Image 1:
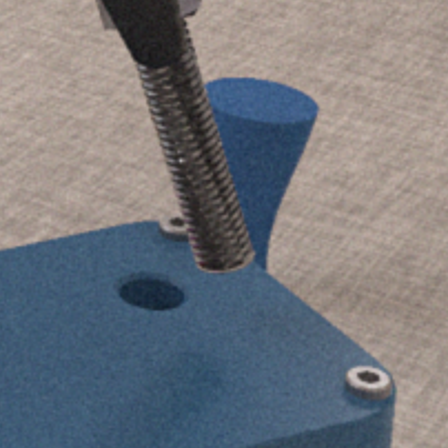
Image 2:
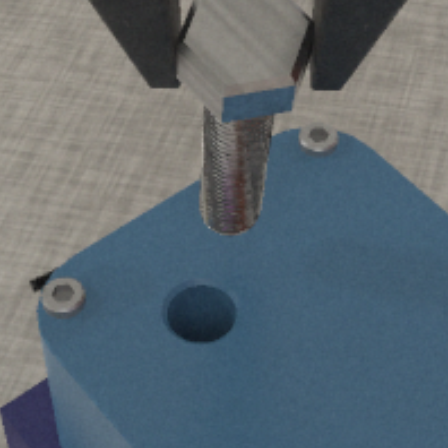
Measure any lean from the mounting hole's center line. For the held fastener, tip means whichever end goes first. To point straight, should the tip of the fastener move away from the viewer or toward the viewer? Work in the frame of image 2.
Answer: toward
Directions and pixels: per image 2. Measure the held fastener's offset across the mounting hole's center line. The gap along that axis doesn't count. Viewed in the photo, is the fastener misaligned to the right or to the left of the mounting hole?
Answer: Right
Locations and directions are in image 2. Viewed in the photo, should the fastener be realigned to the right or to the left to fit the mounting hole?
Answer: Left
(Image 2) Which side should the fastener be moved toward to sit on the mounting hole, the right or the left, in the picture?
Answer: left
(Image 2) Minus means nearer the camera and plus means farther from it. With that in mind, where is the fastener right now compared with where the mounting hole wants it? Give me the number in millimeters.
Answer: +9.7 mm
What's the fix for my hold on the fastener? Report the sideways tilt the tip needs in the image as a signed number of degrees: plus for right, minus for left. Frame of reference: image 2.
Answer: 2°
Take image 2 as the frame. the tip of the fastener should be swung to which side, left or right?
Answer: right
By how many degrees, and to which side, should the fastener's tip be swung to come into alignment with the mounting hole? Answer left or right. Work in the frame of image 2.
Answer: 2 degrees, right
